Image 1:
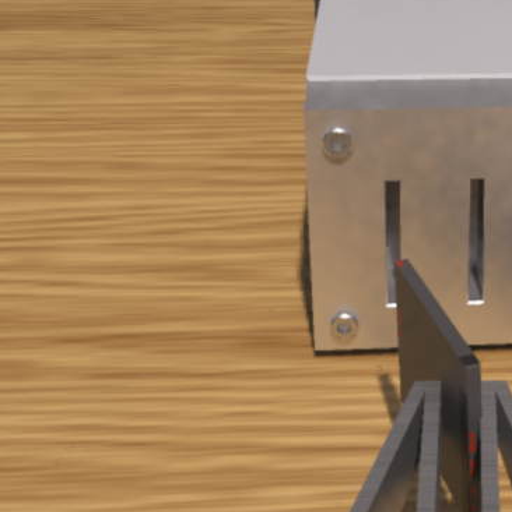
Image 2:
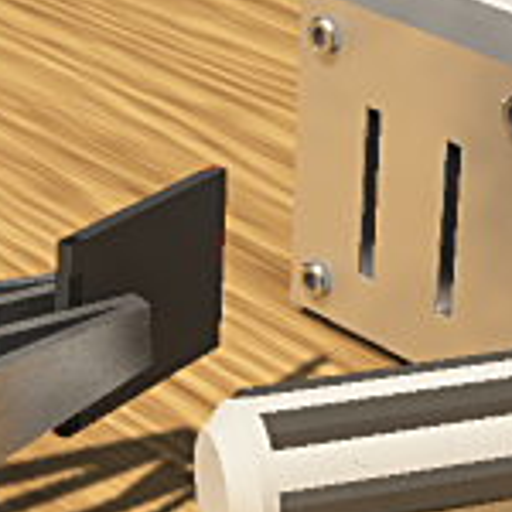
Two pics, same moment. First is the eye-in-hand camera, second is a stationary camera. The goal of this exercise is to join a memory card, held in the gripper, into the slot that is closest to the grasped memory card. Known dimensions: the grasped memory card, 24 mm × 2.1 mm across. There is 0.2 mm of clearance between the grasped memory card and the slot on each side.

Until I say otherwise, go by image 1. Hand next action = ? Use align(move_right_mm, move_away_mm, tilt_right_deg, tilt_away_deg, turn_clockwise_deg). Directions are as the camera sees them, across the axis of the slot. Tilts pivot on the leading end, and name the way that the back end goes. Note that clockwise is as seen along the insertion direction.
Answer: align(-1.3, 0.0, -15, 3, 1)
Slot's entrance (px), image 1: [393, 244]
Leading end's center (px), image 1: [403, 330]
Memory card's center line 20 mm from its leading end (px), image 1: [445, 398]
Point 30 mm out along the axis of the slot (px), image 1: [395, 339]
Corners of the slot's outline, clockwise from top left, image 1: [385, 181], [399, 181], [401, 304], [387, 305]
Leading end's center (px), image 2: [217, 256]
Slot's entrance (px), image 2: [369, 195]
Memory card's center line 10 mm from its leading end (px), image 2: [171, 281]
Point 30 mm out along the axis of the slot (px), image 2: [195, 258]
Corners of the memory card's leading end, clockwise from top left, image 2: [214, 163], [228, 167], [220, 346], [206, 341]
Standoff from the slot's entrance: 28 mm
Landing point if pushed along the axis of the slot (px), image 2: [375, 198]
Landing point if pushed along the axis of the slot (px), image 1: [400, 244]
